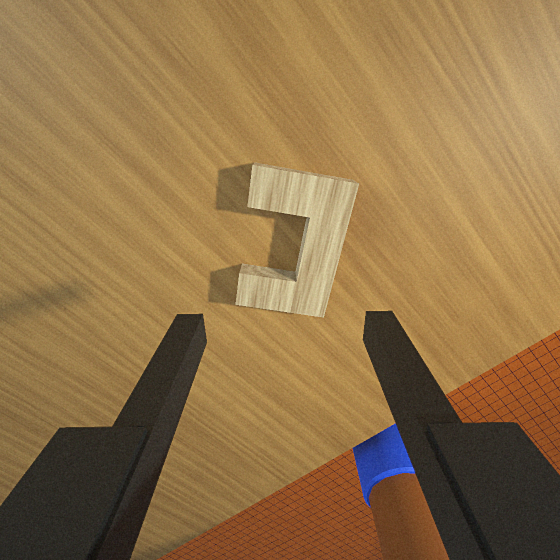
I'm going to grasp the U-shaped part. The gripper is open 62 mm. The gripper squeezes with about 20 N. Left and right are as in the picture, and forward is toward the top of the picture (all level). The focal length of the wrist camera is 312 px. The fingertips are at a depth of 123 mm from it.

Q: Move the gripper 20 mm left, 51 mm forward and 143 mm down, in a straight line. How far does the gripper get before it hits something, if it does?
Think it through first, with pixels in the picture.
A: Path of the gripper's tip: [284, 325] to [255, 160]
Height above the table: 138 mm to -5 mm
After 126 mm, a finger hits the U-shaped part at [317, 182].
Answer: About 126 mm

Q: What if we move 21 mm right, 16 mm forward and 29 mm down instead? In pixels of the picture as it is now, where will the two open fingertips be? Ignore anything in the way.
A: [262, 262] and [399, 260]

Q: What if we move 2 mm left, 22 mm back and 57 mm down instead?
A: [226, 304] and [332, 302]

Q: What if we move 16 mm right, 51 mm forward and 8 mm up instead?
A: [234, 200] and [441, 196]

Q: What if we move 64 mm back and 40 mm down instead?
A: [231, 379] and [335, 378]
